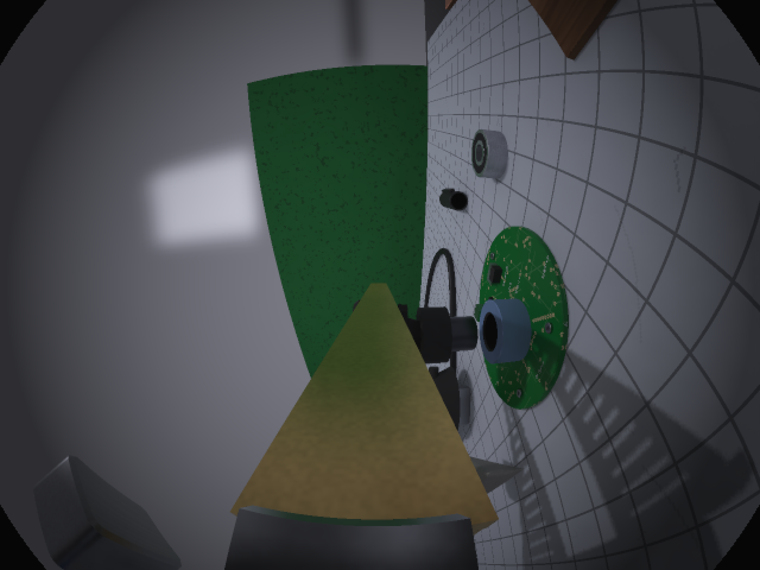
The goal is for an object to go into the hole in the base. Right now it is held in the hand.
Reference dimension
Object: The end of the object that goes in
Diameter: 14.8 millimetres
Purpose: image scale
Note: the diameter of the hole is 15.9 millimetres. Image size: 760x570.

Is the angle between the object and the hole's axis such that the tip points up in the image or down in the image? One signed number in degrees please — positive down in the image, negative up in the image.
0
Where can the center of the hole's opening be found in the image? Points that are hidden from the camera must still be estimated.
[489, 331]
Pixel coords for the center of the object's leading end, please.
[472, 333]
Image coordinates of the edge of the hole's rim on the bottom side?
[490, 349]
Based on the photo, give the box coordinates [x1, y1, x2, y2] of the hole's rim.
[483, 313, 496, 349]
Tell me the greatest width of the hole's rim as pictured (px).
36 px
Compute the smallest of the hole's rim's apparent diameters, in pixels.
13 px
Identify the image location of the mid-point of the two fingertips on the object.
[380, 327]
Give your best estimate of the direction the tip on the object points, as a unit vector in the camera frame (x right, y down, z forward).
[1.00, -0.02, -0.01]
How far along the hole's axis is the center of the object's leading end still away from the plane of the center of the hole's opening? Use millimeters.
8.1 mm
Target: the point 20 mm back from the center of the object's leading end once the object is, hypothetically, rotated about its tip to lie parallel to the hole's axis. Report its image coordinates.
[427, 335]
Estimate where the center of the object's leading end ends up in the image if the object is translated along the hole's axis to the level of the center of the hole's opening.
[489, 331]
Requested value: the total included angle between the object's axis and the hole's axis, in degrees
0°
